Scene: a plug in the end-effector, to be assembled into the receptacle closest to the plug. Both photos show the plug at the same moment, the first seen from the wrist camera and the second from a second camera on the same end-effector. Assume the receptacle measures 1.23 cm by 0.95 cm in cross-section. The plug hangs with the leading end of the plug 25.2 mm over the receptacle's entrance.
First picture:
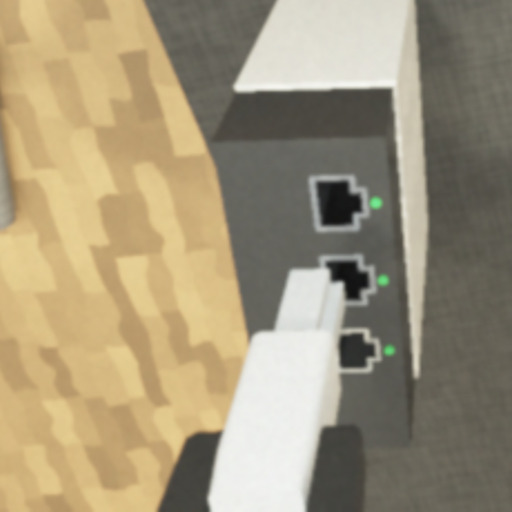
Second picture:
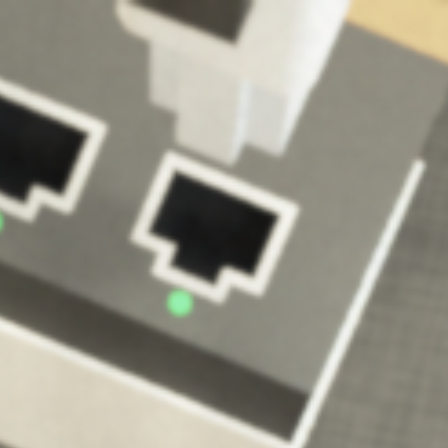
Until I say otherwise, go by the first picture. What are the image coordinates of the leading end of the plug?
(313, 293)
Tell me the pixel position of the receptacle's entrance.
(334, 203)
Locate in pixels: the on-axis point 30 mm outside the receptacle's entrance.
(309, 315)
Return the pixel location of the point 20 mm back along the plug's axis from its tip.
(291, 389)
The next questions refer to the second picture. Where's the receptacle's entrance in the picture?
(214, 224)
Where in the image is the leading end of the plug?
(231, 92)
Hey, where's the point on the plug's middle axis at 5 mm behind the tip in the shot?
(234, 58)
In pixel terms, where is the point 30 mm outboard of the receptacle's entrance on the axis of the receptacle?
(231, 59)
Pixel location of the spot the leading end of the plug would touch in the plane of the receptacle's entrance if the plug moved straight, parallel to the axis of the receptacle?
(216, 223)
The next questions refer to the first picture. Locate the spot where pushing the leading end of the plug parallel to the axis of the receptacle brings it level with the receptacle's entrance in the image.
(334, 202)
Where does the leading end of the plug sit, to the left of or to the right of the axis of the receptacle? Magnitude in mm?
0.2 mm left
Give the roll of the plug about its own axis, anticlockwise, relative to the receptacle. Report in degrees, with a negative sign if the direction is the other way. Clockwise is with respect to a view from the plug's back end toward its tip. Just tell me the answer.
0
